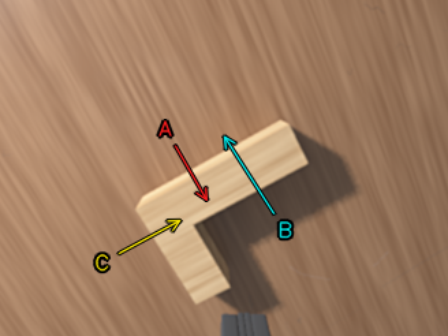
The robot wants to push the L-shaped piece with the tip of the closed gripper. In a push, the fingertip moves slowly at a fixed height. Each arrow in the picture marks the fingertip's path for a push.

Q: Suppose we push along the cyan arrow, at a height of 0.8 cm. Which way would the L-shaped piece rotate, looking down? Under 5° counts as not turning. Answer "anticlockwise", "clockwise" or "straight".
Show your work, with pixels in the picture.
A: The push goes from (274, 213) to (224, 137).
In the picture, it goes mostly up.
The center of mass is at (211, 206).
The push's line passes right of the center of mass.
Pushing up, right of the center of mass, turns it counterclockwise.
Answer: anticlockwise
